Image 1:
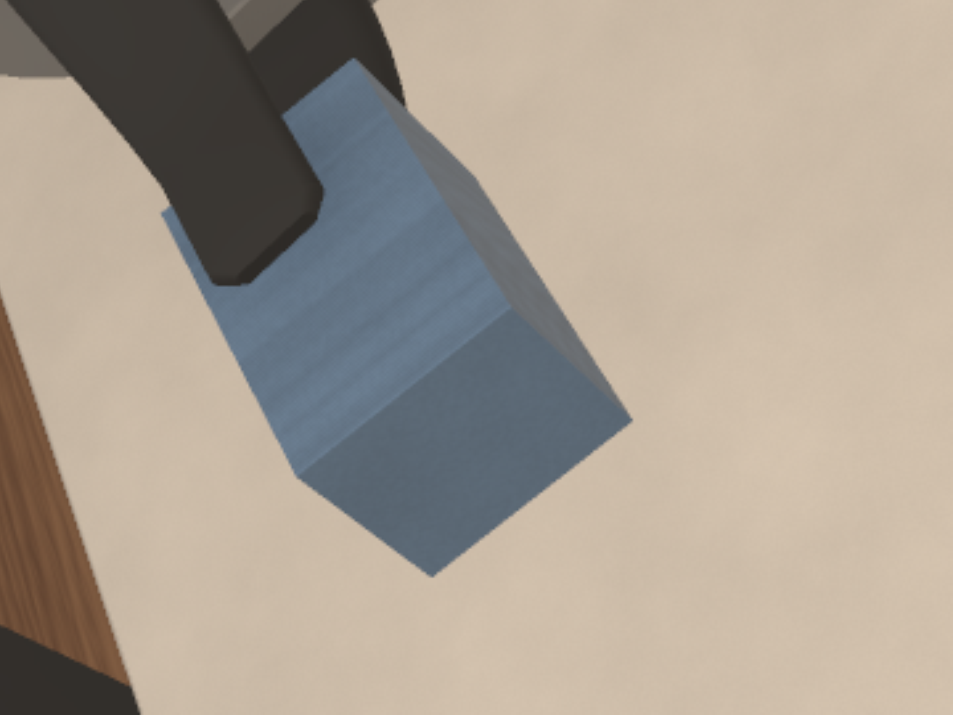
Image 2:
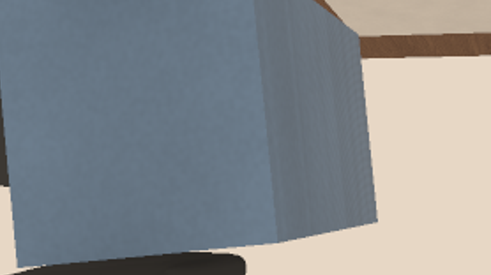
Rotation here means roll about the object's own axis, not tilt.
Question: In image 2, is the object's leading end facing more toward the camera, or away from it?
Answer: Away
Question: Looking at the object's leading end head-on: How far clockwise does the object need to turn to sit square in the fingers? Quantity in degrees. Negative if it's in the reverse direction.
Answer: -6
